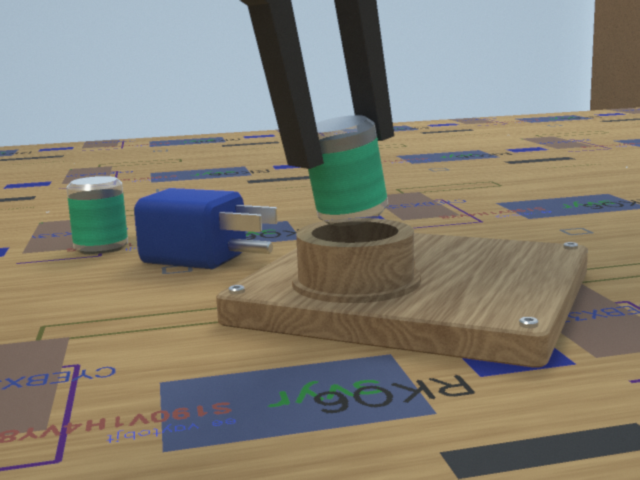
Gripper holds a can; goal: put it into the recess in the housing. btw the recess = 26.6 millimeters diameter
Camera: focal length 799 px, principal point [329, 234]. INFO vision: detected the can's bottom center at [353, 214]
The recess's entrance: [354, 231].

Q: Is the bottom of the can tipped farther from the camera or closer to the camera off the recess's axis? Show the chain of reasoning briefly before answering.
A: If it were straight, the can would be seen about 77° from end-on
It's seen about 71° from end-on
Its tail end leans 77 - 71 = 6° closer to the camera, so its bottom points farther from the camera
=> farther
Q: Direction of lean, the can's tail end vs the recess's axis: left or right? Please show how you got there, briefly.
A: Bottom at [353, 214]
20 mm back along its center line: [342, 153]
If it were straight, that would be at [352, 150]
The difference has a component of 9.9 px left
At about 3.3 px/mm, that's 9.9 / 3.3 = 3.0 mm
Its tail end leans asin(3.0 / 20) = 9° that way, so its bottom points right
=> left
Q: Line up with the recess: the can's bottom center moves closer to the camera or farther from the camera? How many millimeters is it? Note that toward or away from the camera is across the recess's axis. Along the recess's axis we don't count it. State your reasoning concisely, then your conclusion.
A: Bottom at [353, 214], recess at [354, 231]
Gap along the axis ≈ 4.0 mm
Pushed straight in, it lands at [354, 227]
Its miss has a component of 4.0 px farther from the camera
Scale that way ≈ 0.79 px/mm
Offset = 4.0 / 0.79 = 5.1 mm
=> 5.1 mm closer
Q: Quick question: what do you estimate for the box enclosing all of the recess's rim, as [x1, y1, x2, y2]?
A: [311, 221, 398, 242]
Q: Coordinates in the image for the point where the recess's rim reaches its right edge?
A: [398, 230]
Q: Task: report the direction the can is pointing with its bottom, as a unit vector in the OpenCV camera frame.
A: [0.19, 0.92, 0.34]
